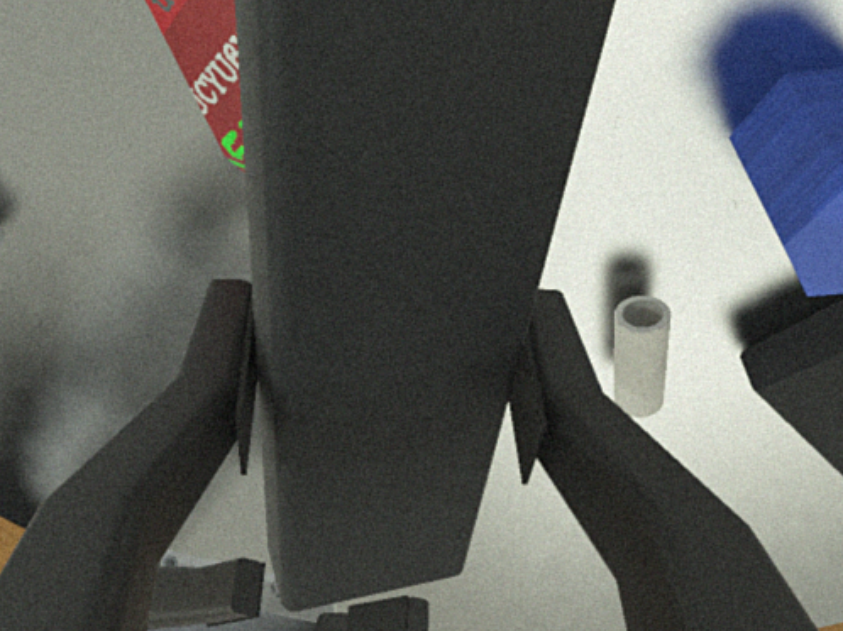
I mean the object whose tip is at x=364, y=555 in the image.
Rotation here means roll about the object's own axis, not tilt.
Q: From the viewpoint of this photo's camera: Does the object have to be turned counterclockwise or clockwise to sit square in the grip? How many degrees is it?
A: 16° clockwise
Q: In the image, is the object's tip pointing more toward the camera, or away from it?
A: Away
